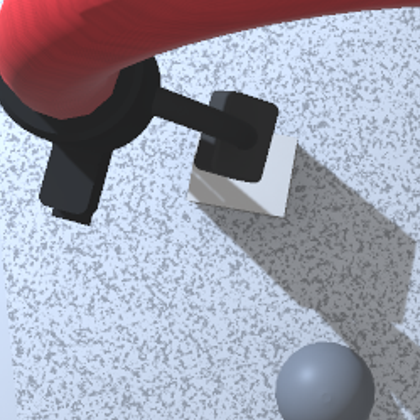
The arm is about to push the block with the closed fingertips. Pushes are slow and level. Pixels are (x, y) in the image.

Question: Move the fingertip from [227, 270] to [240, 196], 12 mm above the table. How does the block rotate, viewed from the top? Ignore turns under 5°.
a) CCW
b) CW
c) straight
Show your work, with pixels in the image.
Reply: In the image, it goes mostly up.
The center of mass is at [244, 171].
The push's line passes through the center of mass.
Pushing up, through the center of mass, slides it with almost no turn.
Answer: c
